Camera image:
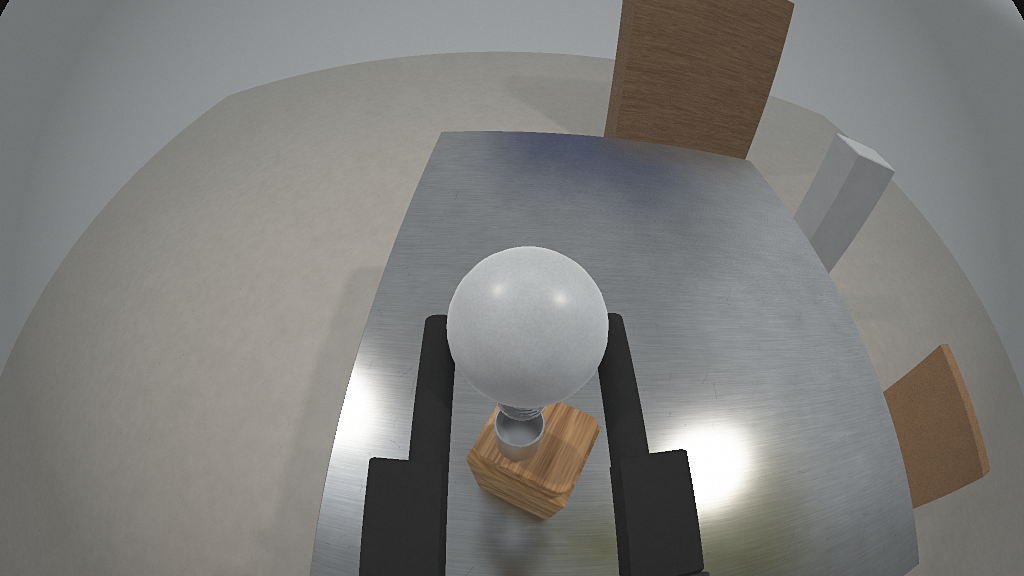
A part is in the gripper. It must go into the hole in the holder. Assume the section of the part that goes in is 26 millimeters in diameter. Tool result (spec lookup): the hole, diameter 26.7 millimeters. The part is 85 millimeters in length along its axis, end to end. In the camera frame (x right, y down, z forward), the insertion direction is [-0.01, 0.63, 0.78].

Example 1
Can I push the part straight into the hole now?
Yes. It's lined up and straight, so guide it straight in.
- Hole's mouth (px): [519, 422]
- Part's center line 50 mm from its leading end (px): [526, 340]
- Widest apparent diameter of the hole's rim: 47 px
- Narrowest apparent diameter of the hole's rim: 43 px
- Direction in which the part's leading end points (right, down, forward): [-0.01, 0.63, 0.78]
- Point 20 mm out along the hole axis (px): [520, 410]
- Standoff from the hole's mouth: 0.0381 m
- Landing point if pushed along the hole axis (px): [519, 422]
